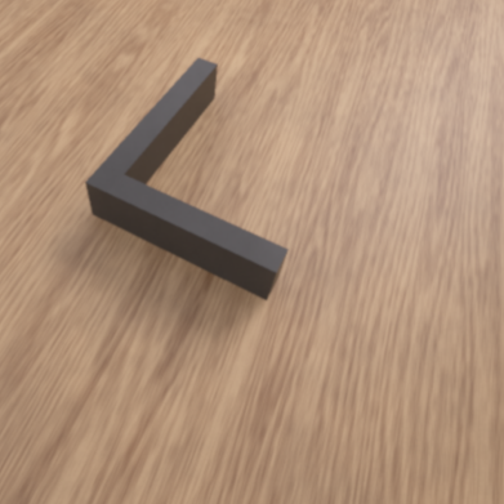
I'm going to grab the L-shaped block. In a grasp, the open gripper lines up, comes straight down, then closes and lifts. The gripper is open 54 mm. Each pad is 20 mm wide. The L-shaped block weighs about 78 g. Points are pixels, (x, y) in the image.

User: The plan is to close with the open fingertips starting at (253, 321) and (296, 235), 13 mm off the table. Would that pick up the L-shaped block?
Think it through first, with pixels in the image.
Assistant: Way in: clear.
The fingers overlap it by 15 mm from their tips.
Width at the pads: 13 mm
Once gripped, the pads press on it head-on.
Weight: about 78 g
Center of mass: (172, 173), 79 mm horizontally from the middle of where it's gripped
The pads can hold that.
Answer: Yes
